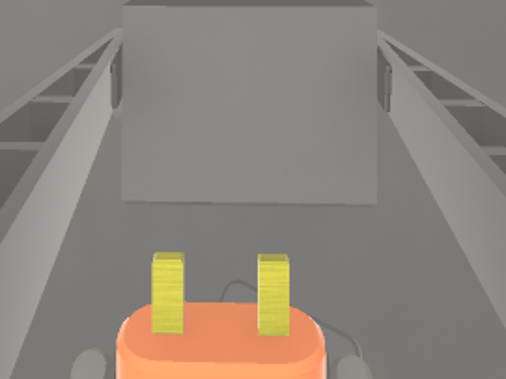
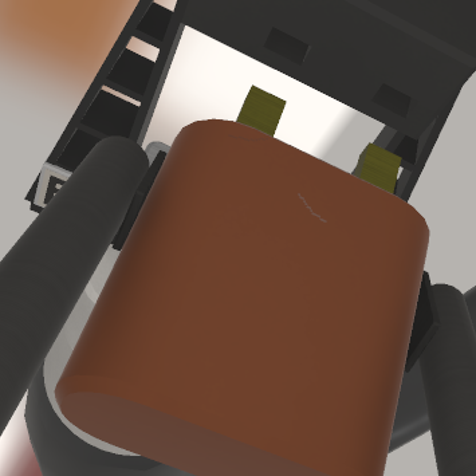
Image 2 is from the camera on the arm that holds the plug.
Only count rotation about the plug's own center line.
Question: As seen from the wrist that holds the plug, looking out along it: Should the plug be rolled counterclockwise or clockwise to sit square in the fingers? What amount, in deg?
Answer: 0 degrees
